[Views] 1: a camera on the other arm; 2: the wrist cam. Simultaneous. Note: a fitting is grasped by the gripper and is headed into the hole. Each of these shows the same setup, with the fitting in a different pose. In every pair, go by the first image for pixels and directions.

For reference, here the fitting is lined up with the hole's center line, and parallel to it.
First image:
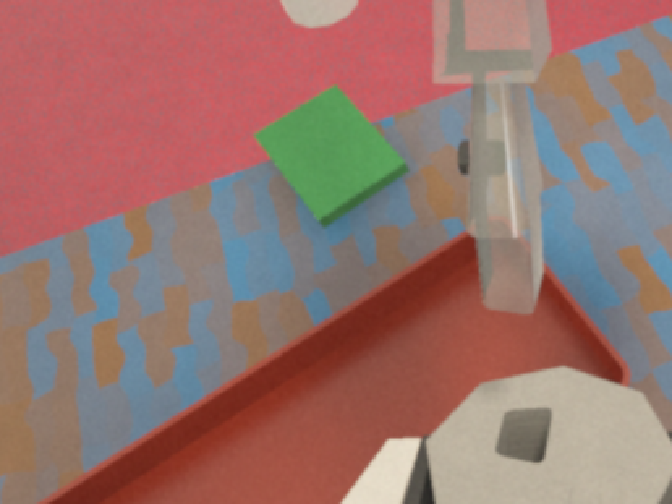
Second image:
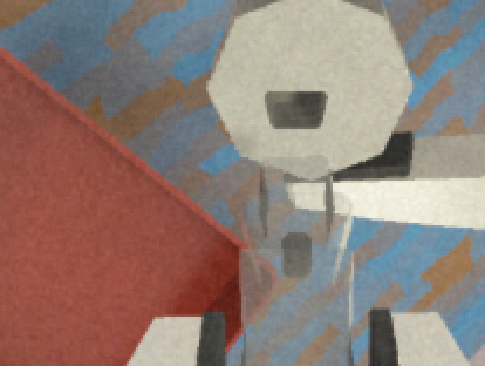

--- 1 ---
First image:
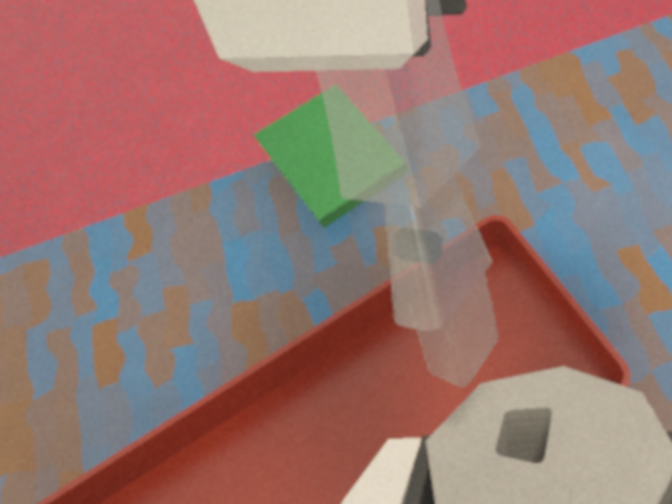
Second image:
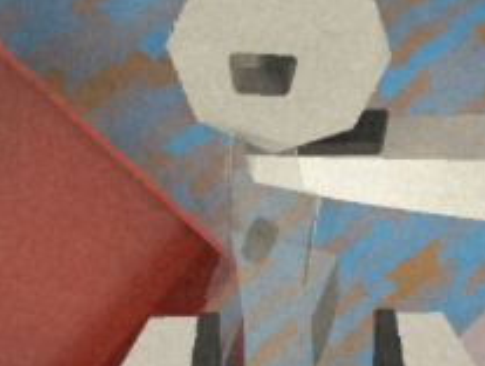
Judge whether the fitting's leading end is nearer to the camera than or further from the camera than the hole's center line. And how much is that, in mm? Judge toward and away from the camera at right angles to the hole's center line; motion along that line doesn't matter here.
further, 2 mm
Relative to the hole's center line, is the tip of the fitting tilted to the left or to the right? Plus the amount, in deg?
right, 5 degrees
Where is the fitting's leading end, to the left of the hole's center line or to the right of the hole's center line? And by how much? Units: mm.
left, 8 mm
